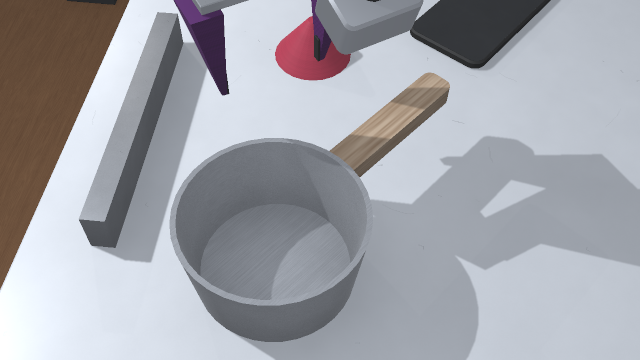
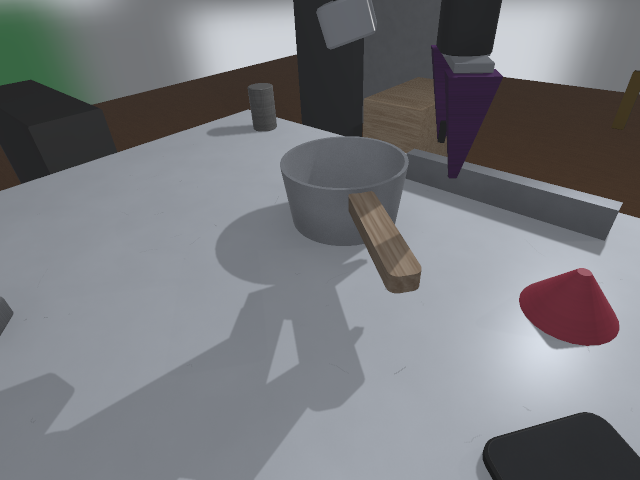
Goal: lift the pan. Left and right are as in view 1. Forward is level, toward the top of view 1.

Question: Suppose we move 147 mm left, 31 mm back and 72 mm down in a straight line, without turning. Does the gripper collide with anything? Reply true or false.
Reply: true
